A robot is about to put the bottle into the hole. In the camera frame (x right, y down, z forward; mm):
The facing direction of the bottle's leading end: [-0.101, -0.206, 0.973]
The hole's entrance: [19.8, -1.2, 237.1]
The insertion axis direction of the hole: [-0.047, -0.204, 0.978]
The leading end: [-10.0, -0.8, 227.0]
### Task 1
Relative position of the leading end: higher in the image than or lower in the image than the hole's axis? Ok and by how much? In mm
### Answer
2 mm higher
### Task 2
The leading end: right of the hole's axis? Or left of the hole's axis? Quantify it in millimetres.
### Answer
30 mm left
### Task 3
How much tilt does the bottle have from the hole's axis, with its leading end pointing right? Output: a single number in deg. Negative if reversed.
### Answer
-3
